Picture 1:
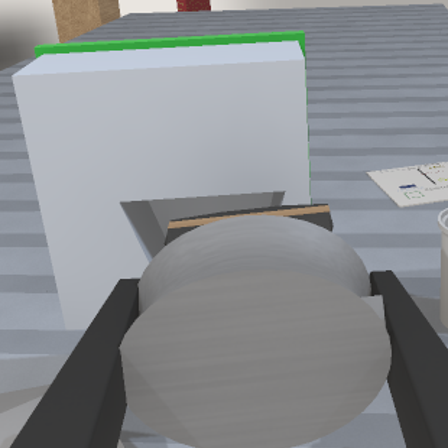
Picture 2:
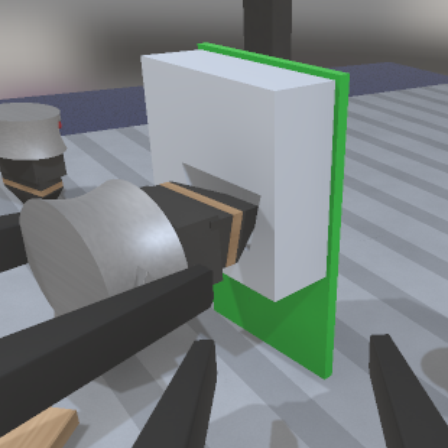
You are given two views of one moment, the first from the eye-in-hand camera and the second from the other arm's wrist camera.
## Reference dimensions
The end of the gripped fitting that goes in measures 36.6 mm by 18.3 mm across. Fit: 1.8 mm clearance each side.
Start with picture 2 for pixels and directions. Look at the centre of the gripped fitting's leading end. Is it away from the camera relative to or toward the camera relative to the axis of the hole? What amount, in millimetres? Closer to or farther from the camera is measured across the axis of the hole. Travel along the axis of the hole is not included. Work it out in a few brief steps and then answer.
Picture 2: tip at (243, 211), hole at (220, 208)
Picture 1: tip at (253, 222), hole at (207, 235)
Let g be the gap along the axis, d the offset away from picture 2's camera, and s the offset downward in picture 2
s ≈ 3.2 mm
In picture 2 it looks -6.6 mm out along the axis: 0.83 g + 0.56 d - 0.01 s = -6.6
In picture 1 it looks 11.2 mm across the axis (right is positive): -0.76 d + 0.65 s = 11.2
Solving: g = 0.2 mm, d = -12.0 mm
So: 12.0 mm toward

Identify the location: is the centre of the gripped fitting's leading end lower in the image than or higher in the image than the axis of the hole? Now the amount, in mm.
3.2 mm lower

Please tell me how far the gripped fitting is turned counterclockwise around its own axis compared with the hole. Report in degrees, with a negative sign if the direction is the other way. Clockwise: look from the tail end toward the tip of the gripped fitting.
2

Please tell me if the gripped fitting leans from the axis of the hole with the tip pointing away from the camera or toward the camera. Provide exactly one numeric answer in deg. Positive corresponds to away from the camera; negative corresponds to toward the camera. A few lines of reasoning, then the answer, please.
If it were straight, the gripped fitting would be seen about 54° from end-on
It's seen about 54° from end-on
Its tail end leans 54 - 54 = 0°
So: 0
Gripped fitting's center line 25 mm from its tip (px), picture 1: (253, 269)
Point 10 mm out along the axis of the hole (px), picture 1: (204, 253)
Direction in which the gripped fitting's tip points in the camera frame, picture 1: [-0.07, -0.39, 0.92]
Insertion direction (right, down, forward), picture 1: [-0.07, -0.39, 0.92]
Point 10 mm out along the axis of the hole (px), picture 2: (196, 216)
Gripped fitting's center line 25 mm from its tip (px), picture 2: (178, 233)
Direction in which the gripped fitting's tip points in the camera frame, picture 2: [0.67, -0.34, 0.66]
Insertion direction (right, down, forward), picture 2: [0.67, -0.34, 0.66]
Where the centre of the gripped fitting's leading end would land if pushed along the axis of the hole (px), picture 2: (243, 211)
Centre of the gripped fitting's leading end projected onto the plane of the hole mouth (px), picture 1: (253, 222)
